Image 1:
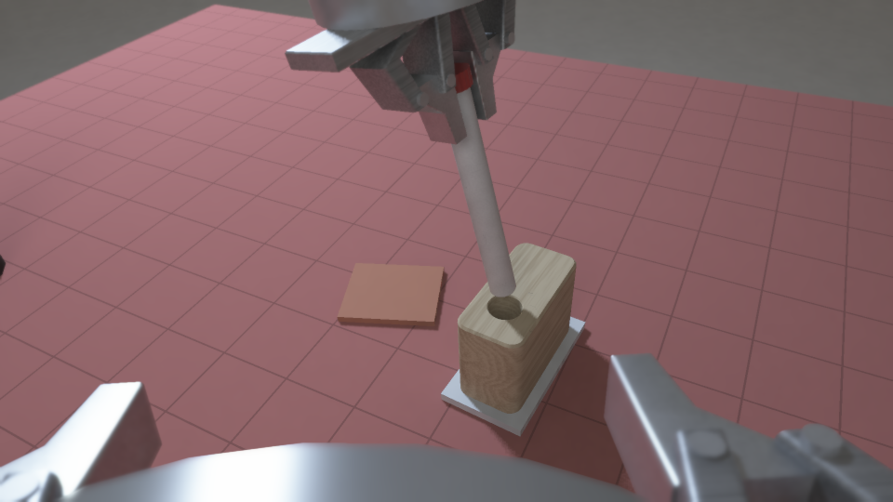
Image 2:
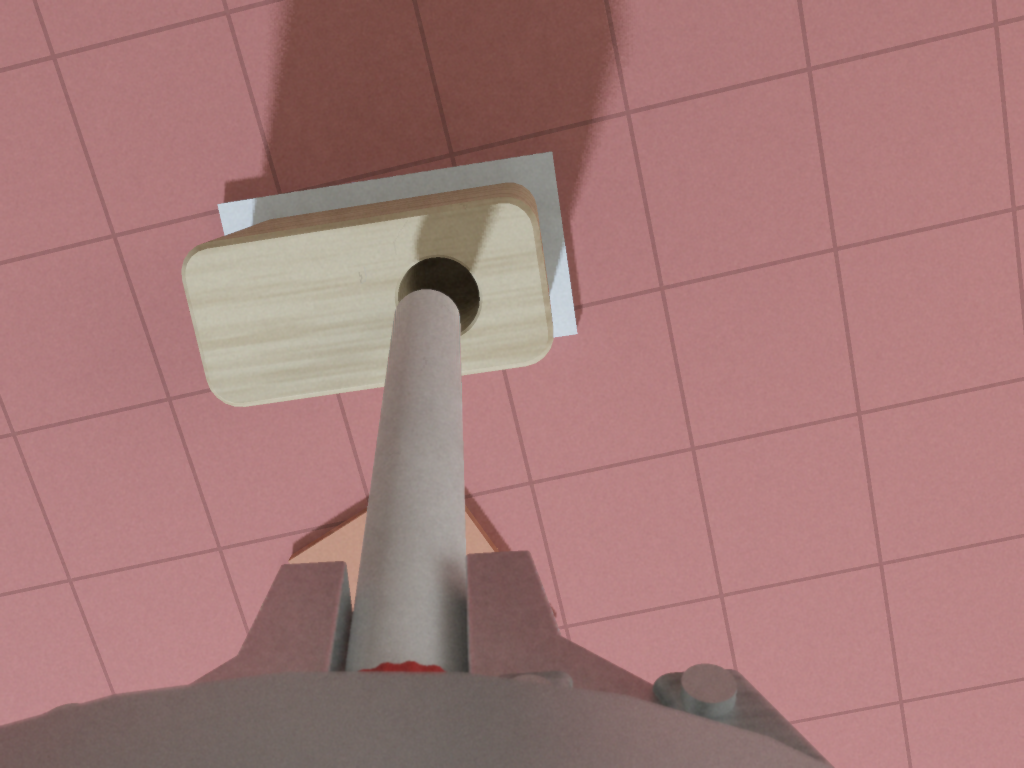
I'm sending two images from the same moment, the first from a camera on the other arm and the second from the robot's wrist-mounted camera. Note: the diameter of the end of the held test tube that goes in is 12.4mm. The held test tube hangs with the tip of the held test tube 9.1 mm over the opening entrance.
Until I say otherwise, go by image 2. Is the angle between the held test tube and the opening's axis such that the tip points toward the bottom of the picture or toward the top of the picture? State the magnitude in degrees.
11° up
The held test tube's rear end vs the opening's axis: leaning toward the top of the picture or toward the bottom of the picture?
down
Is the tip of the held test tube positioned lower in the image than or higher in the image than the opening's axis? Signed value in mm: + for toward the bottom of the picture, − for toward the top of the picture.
2
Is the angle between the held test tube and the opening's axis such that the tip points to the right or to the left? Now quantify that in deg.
4° left
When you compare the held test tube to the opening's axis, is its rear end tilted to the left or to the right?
right
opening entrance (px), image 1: [505, 306]
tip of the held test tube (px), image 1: [503, 289]
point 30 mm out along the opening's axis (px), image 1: [506, 258]
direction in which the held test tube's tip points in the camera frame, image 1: [0.24, 0.79, 0.57]
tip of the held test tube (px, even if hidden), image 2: [427, 318]
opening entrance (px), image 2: [438, 298]
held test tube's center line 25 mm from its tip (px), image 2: [423, 376]
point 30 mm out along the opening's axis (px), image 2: [422, 330]
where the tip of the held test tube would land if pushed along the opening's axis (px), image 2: [431, 309]
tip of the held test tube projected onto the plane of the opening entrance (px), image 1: [503, 303]
